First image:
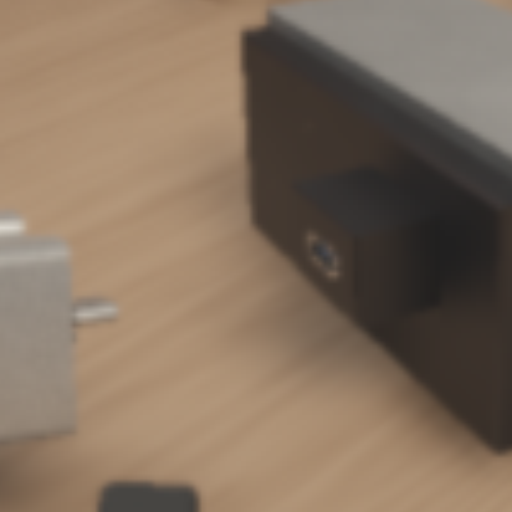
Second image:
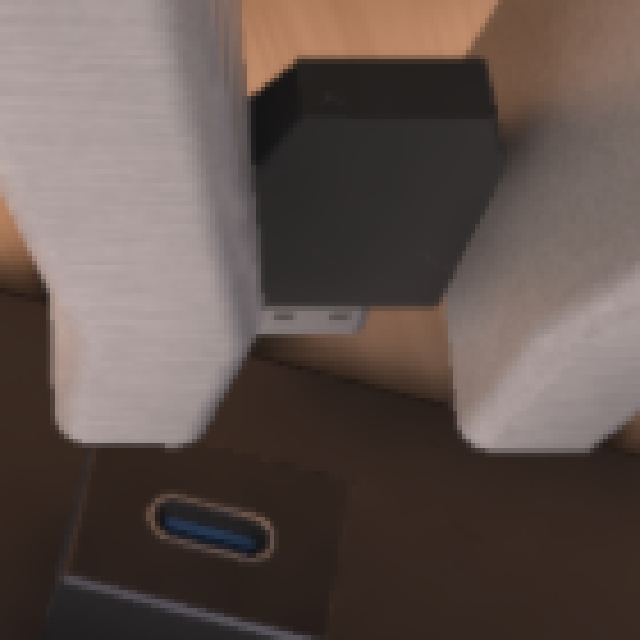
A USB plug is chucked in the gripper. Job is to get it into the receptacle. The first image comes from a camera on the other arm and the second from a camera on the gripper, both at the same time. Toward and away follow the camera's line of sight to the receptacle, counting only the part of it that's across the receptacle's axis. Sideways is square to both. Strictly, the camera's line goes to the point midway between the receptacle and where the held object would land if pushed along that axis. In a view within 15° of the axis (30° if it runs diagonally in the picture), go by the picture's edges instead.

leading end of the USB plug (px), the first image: (108, 307)
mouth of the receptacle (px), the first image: (322, 255)
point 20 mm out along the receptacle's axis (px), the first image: (190, 288)
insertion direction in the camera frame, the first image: [0.92, -0.20, 0.35]
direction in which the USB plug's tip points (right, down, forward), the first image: [0.90, -0.11, 0.41]
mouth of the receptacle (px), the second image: (212, 527)
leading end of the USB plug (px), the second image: (302, 318)
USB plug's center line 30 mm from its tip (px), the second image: (387, 106)
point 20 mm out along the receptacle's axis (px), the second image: (264, 401)
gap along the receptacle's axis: 31.7 mm
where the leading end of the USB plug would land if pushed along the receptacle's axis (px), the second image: (214, 528)
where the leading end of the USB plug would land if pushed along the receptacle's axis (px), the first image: (321, 254)

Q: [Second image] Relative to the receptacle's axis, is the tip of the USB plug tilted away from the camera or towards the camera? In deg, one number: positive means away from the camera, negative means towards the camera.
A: 7

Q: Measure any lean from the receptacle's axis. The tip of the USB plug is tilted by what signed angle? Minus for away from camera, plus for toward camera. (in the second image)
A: -7°

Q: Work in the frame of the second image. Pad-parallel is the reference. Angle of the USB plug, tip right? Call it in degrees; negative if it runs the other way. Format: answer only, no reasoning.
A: 3

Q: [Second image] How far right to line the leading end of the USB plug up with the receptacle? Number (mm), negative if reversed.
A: -0.2

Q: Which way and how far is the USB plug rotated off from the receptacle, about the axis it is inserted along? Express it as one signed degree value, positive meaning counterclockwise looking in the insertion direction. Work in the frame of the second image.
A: +15°

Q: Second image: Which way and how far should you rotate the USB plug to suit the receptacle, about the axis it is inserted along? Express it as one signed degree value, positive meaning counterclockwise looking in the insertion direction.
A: -15°
